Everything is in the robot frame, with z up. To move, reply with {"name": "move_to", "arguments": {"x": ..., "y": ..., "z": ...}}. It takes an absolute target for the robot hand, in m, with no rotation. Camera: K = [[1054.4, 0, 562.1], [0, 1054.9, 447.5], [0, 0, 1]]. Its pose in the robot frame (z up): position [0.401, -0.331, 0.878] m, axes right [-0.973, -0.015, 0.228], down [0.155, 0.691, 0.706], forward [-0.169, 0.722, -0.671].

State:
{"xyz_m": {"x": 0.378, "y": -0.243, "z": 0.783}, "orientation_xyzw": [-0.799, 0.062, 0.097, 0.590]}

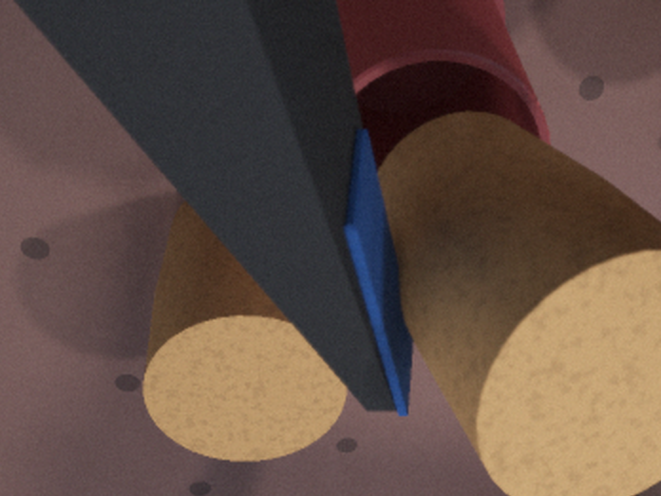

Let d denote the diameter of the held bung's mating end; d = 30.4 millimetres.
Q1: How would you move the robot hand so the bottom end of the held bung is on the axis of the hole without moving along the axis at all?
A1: {"name": "move_to", "arguments": {"x": 0.379, "y": -0.241, "z": 0.783}}
